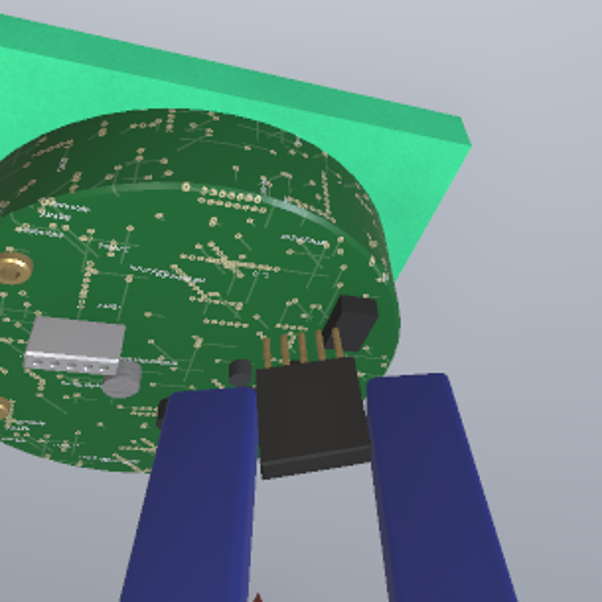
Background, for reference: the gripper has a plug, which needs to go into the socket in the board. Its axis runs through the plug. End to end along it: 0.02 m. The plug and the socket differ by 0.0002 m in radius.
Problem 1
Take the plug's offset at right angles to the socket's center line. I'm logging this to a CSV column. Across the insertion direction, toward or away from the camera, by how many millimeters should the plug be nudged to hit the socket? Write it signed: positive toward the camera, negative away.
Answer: -20.1
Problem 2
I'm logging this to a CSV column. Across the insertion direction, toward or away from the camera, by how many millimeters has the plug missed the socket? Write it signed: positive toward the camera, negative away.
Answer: 20.1
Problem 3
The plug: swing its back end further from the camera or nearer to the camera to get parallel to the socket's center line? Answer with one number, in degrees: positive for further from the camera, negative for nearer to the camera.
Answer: 5
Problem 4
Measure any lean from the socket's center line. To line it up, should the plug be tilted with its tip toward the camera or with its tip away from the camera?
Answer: Tilt it 5° with its tip toward the camera.
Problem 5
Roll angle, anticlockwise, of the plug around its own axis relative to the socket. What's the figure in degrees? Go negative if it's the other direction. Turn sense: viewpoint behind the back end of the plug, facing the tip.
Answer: 19
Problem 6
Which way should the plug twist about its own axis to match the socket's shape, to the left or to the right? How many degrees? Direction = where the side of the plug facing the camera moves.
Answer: right, 19 degrees
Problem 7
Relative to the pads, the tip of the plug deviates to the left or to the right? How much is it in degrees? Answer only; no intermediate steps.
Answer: left, 5 degrees
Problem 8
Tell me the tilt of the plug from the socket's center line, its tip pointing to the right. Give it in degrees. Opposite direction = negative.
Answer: -2
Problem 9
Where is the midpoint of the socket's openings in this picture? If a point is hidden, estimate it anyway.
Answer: (71, 365)
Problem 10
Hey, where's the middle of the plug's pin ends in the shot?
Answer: (301, 334)
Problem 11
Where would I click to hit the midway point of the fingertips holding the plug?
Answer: (311, 408)
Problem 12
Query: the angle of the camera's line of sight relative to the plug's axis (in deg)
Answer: 50 degrees
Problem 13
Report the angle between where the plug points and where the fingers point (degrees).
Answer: 15 degrees
